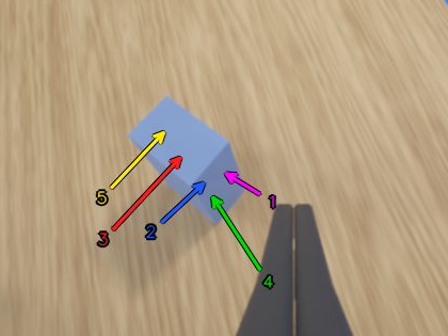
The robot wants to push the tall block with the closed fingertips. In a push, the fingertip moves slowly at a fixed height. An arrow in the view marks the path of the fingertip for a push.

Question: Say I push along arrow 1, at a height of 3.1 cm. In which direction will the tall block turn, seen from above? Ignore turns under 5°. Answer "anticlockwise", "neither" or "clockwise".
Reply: anticlockwise
